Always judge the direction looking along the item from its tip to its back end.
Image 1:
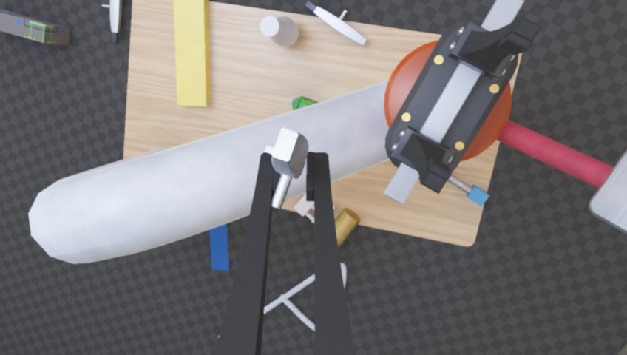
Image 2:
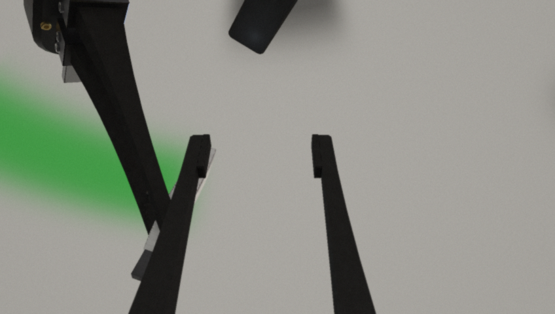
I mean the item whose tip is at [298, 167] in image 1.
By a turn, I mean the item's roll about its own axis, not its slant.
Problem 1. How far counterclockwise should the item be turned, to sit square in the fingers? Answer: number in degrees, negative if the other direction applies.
-19
